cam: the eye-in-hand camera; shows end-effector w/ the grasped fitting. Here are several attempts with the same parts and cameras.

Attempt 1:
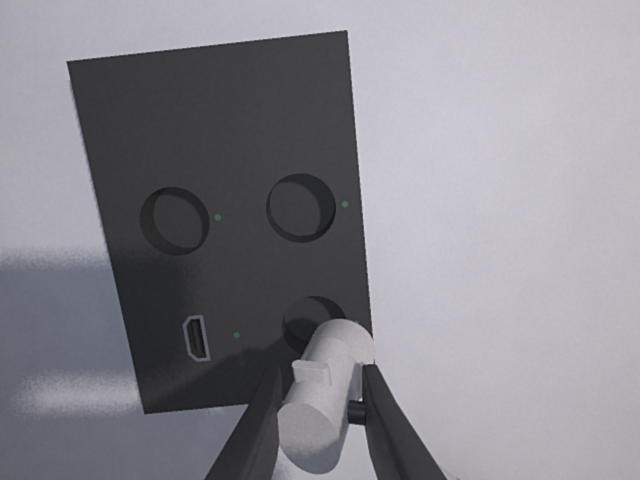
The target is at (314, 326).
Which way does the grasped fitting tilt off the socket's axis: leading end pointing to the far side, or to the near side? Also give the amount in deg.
Near side, 10.0 degrees
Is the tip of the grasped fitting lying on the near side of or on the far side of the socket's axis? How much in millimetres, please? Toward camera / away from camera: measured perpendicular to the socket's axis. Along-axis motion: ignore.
0 mm
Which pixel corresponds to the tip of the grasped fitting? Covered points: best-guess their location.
(344, 345)
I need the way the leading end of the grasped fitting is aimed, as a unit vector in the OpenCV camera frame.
[0.29, -0.38, 0.88]

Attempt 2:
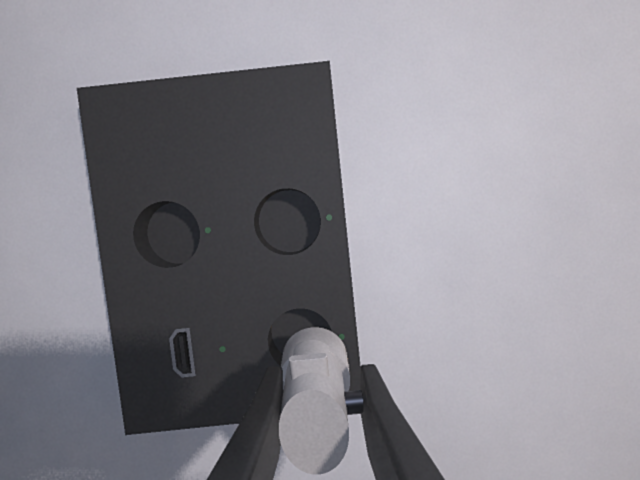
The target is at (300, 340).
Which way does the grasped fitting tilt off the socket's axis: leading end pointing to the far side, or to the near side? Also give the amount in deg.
Near side, 8.5 degrees
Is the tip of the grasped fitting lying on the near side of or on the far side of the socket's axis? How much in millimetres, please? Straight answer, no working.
0 mm
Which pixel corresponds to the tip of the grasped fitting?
(314, 355)
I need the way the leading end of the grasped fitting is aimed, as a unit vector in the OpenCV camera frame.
[-0.01, -0.21, 0.98]

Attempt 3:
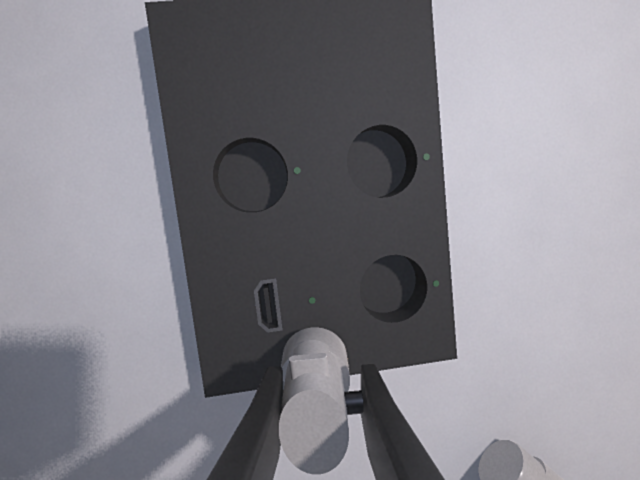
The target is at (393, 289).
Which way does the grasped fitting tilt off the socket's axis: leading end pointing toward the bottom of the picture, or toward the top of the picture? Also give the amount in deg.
Up, 5.8 degrees
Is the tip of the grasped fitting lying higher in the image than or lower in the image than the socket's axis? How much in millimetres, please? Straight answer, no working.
Lower, 19 mm
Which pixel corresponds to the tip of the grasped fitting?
(314, 355)
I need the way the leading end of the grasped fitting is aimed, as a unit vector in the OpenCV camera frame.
[-0.01, -0.21, 0.98]

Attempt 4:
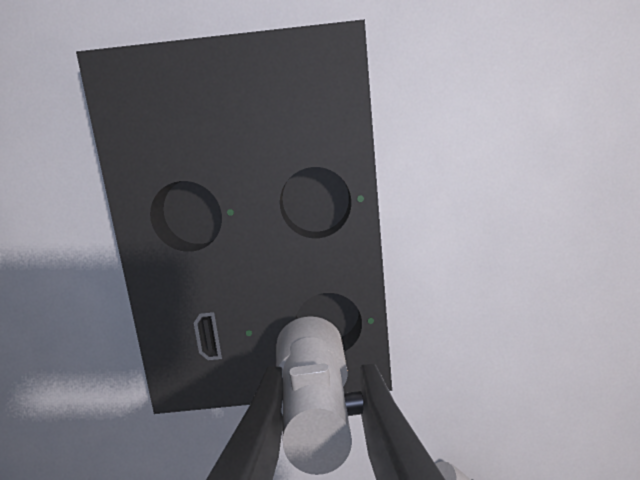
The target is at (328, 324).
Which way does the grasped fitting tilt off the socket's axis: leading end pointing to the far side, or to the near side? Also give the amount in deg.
Near side, 12.9 degrees
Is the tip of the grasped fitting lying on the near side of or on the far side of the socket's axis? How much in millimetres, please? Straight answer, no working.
Far side, 1 mm
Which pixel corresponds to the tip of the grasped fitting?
(309, 341)
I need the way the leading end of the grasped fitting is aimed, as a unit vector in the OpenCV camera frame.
[-0.08, -0.42, 0.90]

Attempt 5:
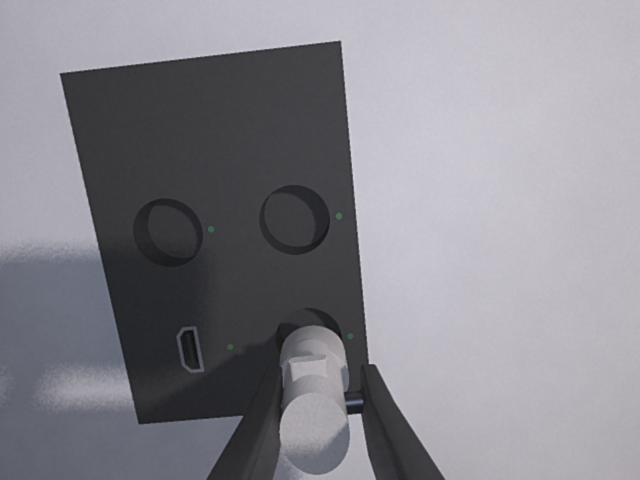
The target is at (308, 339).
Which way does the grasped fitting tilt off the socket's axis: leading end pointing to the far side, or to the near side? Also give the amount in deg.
Near side, 1.7 degrees
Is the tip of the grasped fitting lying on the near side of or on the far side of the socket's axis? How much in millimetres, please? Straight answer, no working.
Near side, 1 mm
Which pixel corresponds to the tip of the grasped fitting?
(312, 353)
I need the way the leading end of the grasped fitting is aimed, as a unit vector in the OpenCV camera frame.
[-0.03, -0.25, 0.97]

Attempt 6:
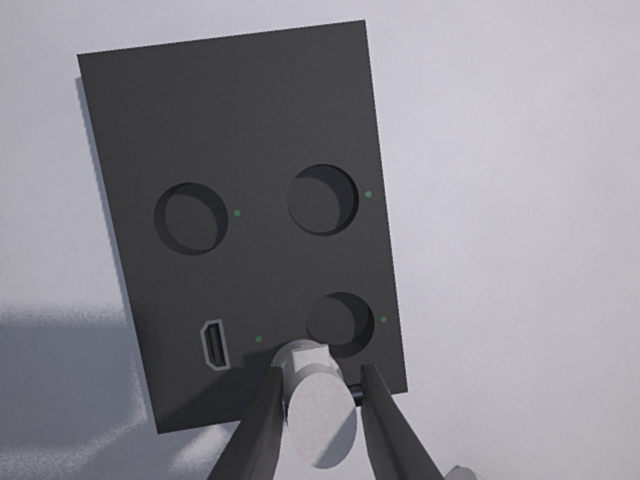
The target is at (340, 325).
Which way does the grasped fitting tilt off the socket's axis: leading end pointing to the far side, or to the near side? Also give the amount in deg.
Far side, 6.4 degrees
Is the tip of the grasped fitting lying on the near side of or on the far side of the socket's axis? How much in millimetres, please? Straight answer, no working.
Far side, 9 mm
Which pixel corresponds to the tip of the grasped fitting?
(301, 370)
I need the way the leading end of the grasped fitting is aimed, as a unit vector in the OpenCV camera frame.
[-0.18, 0.00, 0.98]

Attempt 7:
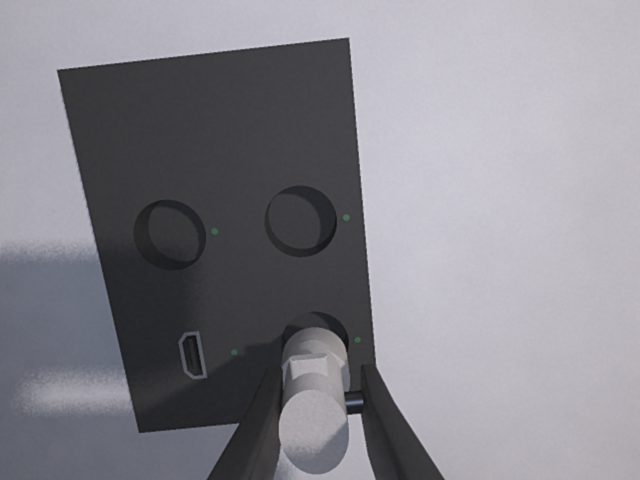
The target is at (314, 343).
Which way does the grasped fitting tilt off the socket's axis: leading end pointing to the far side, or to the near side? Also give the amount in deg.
0.0 degrees
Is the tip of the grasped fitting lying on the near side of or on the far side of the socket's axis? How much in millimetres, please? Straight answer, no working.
0 mm
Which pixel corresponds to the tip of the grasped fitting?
(314, 355)
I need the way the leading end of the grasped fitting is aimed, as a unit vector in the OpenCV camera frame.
[-0.01, -0.21, 0.98]

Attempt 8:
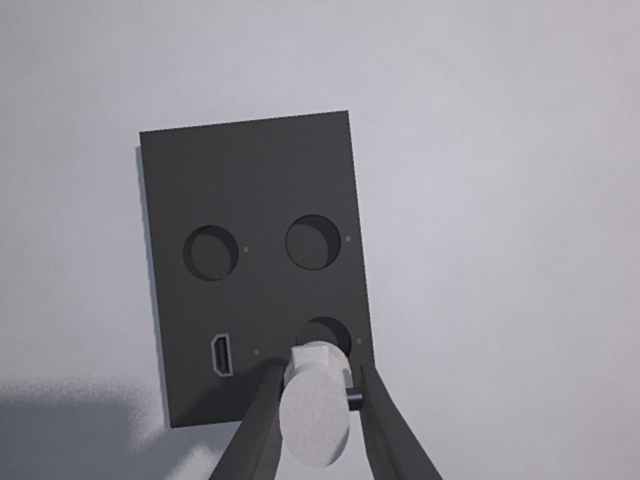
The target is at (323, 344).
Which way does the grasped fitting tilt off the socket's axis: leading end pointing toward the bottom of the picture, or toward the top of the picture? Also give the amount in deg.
Down, 1.8 degrees
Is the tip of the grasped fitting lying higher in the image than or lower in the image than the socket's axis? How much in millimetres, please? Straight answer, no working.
Higher, 1 mm
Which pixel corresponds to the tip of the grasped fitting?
(318, 372)
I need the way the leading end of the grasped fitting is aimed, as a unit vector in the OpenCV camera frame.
[0.02, 0.03, 1.00]
